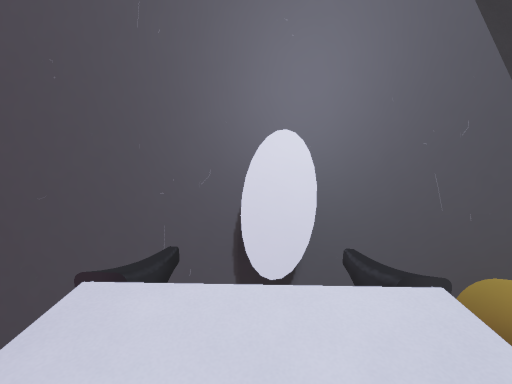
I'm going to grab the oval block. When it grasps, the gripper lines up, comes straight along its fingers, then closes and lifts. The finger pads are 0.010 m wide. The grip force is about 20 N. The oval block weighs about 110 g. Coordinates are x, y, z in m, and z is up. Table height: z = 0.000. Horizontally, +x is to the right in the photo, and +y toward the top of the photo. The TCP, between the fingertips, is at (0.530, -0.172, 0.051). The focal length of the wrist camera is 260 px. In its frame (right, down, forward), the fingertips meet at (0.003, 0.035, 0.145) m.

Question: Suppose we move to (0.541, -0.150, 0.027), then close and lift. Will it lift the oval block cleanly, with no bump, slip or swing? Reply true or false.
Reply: true

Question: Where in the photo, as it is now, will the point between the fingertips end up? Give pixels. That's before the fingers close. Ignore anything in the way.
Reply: (277, 220)
